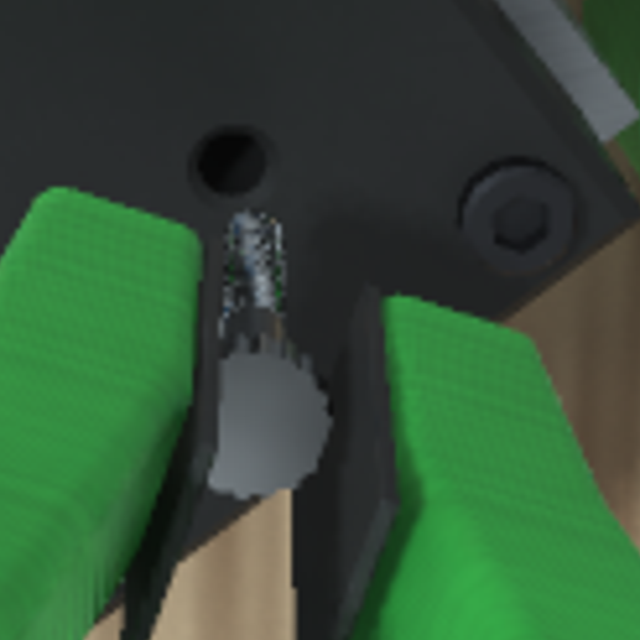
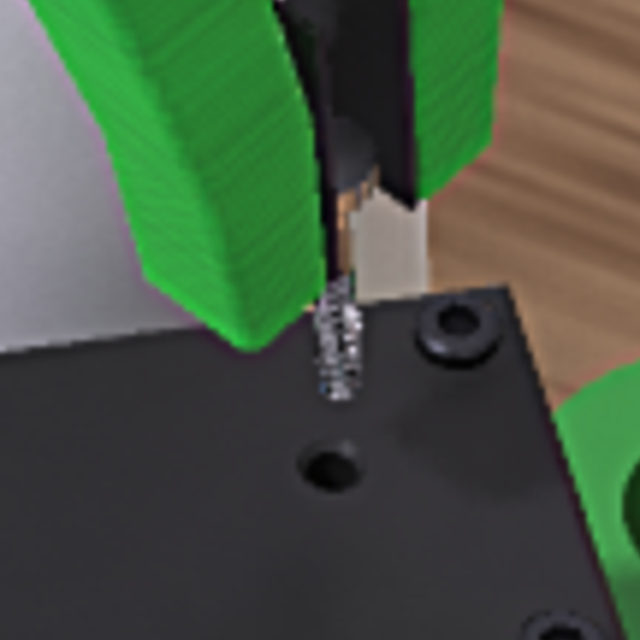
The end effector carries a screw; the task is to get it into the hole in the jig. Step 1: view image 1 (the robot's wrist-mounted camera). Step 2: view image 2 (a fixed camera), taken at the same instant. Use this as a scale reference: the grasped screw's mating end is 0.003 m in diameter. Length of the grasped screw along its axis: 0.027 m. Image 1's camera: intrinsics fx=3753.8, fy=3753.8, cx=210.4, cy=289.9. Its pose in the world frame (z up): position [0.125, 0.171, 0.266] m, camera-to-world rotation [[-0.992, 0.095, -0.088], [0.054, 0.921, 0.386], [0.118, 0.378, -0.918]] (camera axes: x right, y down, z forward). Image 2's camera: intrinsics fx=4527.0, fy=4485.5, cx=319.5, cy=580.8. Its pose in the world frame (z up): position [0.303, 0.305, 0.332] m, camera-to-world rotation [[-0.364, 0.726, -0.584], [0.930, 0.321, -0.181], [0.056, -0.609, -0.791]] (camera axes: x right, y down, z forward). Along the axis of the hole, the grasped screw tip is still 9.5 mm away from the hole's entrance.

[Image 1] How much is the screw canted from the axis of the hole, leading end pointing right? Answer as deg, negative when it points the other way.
6
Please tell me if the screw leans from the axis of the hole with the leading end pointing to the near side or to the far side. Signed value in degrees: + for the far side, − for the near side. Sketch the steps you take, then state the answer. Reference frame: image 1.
Leading end at (253, 236)
20 mm back along its center line: (252, 372)
If it were straight, that would be at (308, 392)
The difference has a component of 35.4 px to the near side
At about 19.47 px/mm, that's 35.4 / 19.47 = 1.8 mm
Its back end leans asin(1.8 / 20) = 5° that way, so its leading end points to the far side
Final answer: 5
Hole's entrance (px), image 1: (234, 168)
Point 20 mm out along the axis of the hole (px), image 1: (284, 310)
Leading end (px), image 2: (341, 384)
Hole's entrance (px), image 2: (332, 465)
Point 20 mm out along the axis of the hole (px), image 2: (348, 284)
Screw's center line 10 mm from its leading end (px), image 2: (334, 302)
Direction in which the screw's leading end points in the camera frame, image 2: [0.05, 0.53, 0.85]
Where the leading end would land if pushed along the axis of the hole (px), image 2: (333, 467)
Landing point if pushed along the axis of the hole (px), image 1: (230, 171)
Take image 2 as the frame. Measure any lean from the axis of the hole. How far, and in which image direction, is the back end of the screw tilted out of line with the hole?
5° to the left
